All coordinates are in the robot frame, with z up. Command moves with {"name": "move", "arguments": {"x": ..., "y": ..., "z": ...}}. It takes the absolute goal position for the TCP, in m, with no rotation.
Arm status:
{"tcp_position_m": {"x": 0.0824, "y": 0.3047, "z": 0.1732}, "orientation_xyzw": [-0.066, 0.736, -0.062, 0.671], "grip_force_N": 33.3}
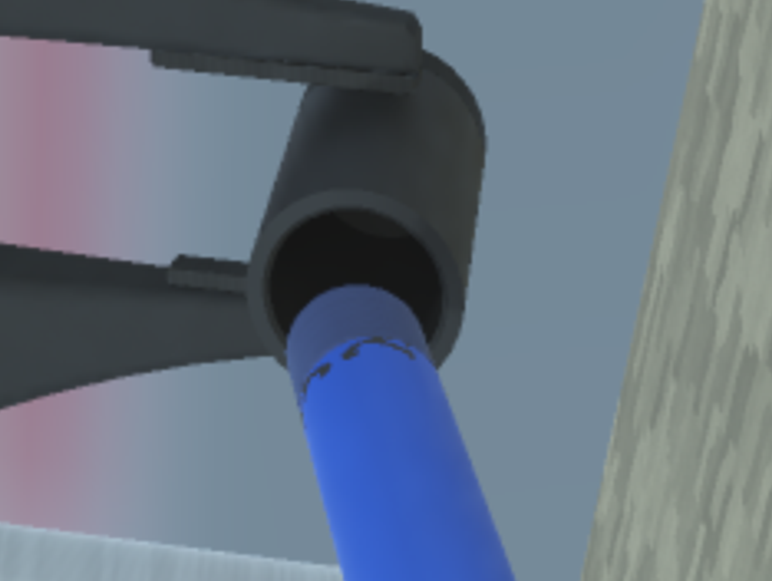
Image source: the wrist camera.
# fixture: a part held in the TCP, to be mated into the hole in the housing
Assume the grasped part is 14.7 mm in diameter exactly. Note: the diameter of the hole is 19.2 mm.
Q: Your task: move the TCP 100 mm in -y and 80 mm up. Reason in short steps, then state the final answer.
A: Now at {"x": 0.0824, "y": 0.3047, "z": 0.1732}
Move by {"x": 0.0000, "y": -0.1000, "z": 0.0800}
x: 0.0824 + 0.0000 = 0.0824
y: 0.3047 - 0.1000 = 0.2047
z: 0.1732 + 0.0800 = 0.2532
Final answer: {"name": "move", "arguments": {"x": 0.0824, "y": 0.2047, "z": 0.2532}}
